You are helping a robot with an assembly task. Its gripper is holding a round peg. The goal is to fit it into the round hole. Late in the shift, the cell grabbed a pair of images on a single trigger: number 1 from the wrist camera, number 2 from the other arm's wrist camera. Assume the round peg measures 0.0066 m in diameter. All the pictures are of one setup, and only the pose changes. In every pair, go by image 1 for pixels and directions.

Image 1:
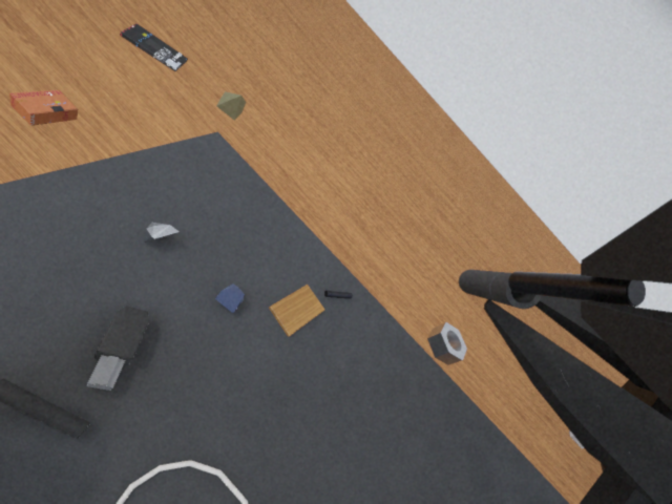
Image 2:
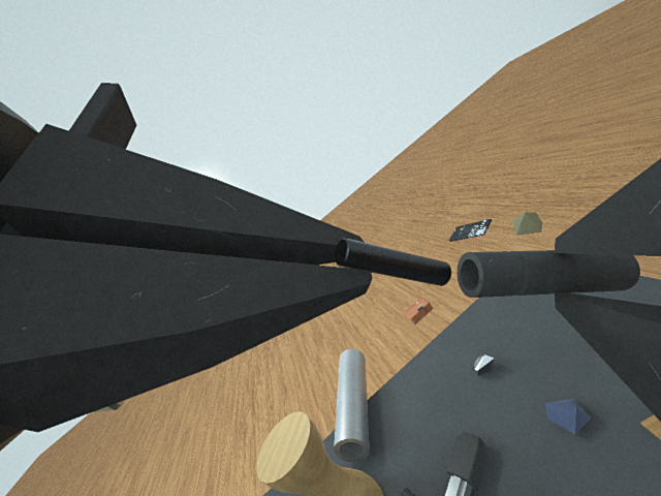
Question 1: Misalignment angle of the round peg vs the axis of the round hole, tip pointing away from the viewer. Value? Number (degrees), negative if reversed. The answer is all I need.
-20
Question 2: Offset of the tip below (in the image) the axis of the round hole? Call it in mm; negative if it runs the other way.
-2.6
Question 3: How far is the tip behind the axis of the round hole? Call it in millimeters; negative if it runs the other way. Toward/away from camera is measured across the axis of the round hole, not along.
-5.1
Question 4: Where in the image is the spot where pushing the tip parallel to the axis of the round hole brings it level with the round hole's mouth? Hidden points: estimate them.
[509, 281]
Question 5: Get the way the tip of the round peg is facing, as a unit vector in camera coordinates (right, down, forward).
[-0.32, 0.02, 0.95]

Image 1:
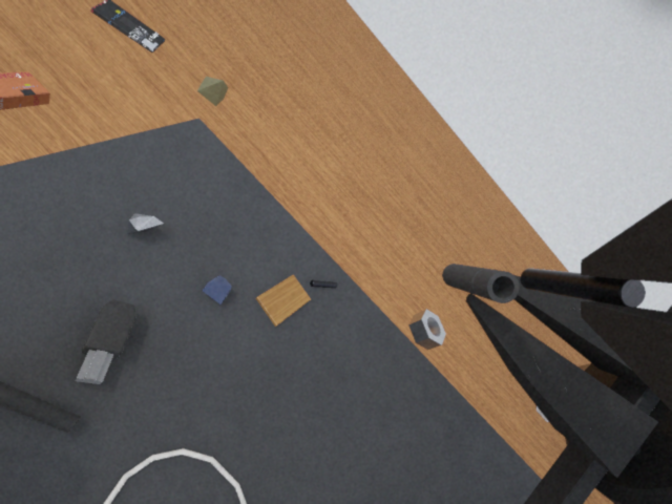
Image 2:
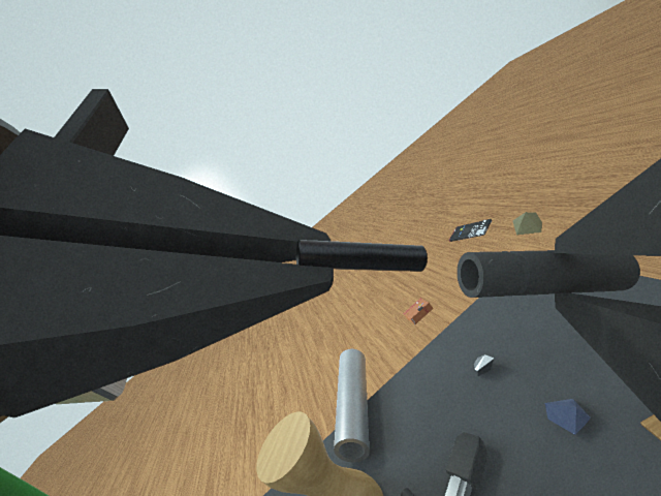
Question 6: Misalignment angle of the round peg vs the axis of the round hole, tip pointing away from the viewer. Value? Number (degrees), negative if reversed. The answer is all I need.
-5
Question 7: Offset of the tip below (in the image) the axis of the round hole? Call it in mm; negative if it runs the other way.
-4.6
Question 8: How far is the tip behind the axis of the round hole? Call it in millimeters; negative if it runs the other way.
+0.5
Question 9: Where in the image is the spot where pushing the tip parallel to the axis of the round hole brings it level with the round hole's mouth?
[507, 275]
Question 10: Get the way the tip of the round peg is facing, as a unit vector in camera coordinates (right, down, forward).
[-0.12, -0.02, 0.99]

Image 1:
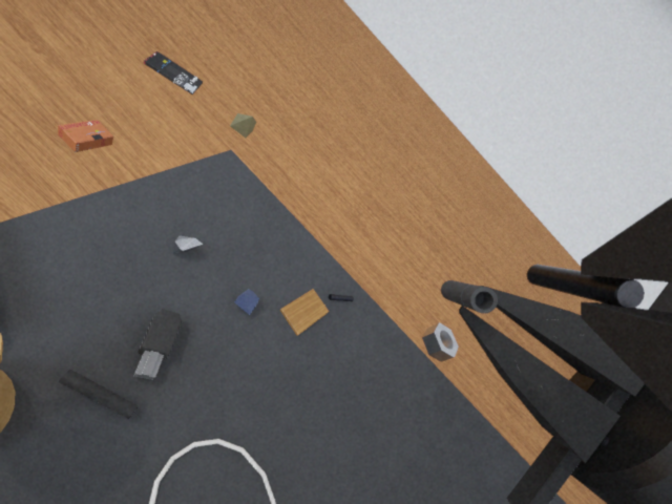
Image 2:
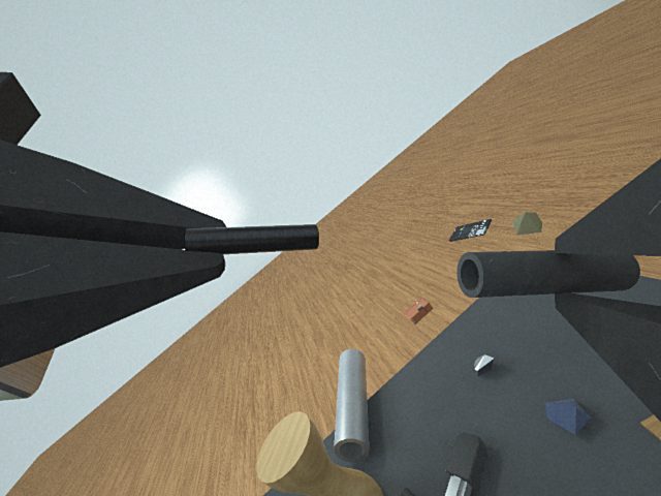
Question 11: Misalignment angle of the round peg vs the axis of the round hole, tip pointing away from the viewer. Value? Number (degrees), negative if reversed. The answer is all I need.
-4
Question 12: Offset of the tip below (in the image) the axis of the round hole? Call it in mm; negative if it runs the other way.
-12.8
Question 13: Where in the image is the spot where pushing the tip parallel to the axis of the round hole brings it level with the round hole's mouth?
[484, 270]
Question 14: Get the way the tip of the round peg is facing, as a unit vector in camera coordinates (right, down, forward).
[-0.03, -0.07, 1.00]

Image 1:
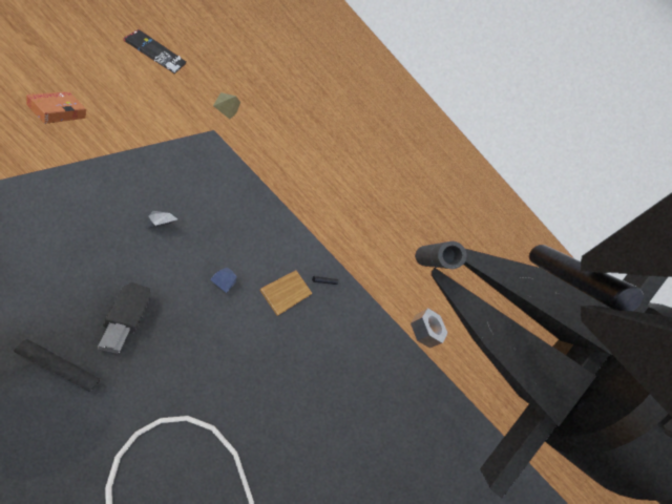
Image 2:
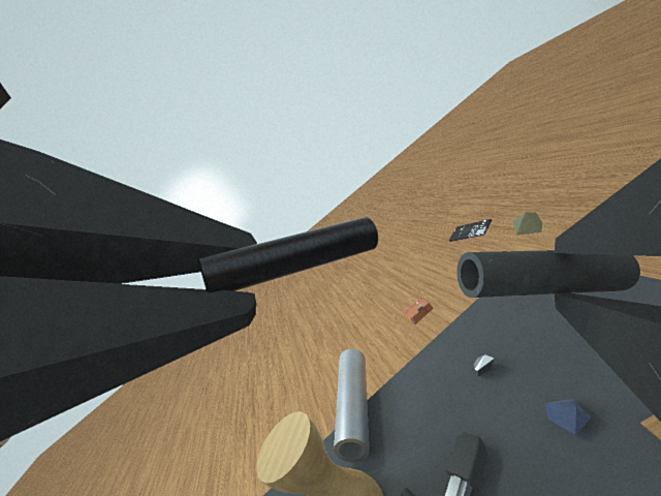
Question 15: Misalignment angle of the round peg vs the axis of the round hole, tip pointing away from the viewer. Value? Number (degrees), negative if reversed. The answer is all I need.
-3
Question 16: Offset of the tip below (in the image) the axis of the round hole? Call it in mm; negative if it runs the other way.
+0.5
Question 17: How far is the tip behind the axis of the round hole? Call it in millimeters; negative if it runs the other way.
+16.9
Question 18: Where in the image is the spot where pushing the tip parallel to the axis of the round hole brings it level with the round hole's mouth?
[494, 255]
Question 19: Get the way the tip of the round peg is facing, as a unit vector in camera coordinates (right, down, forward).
[-0.02, -0.32, 0.95]
